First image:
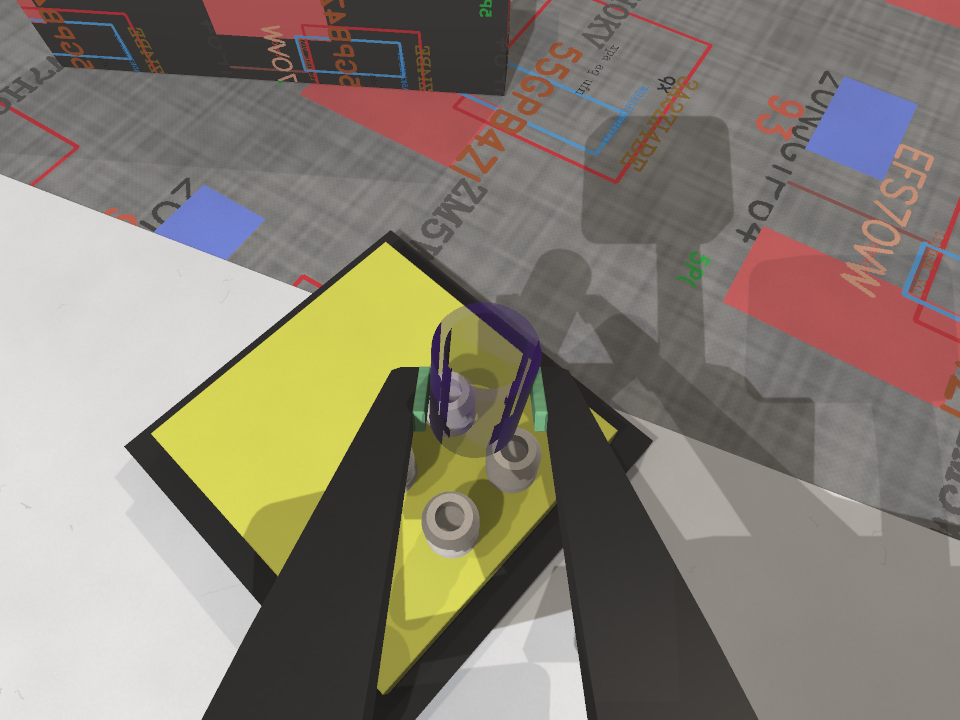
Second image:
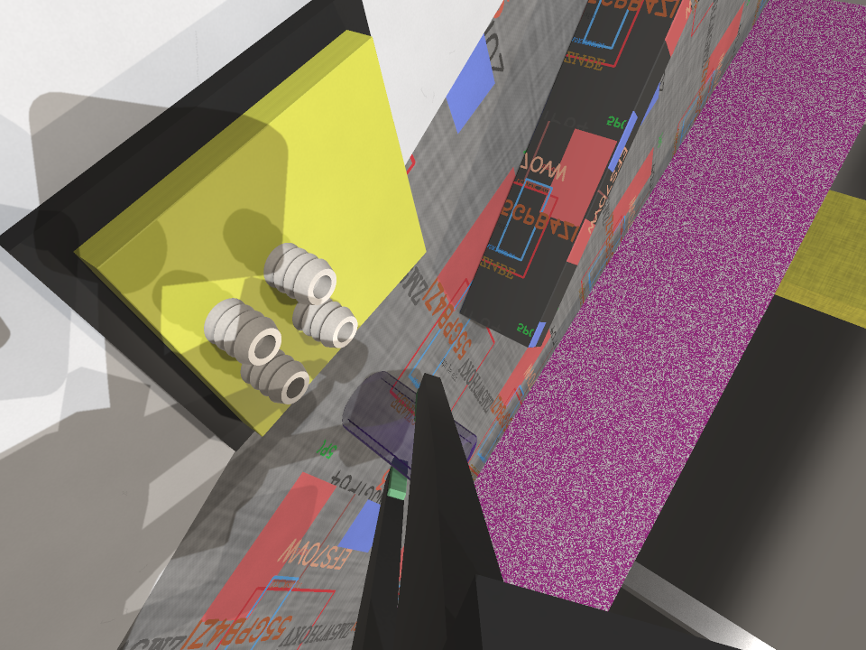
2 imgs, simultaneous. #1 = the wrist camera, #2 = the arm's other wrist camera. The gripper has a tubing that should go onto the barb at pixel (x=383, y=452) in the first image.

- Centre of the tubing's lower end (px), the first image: (473, 415)
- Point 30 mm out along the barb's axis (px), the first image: (365, 411)
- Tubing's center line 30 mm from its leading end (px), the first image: (485, 356)
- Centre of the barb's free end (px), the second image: (322, 287)
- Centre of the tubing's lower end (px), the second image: (366, 400)
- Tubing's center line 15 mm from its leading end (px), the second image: (404, 429)
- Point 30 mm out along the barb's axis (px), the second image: (398, 328)
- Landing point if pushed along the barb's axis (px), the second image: (301, 358)
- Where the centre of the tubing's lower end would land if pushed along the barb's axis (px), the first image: (474, 452)
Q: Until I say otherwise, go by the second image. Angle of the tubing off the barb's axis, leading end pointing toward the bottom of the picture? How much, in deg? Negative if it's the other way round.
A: -4.1
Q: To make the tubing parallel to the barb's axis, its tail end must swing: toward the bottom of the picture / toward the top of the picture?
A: Up
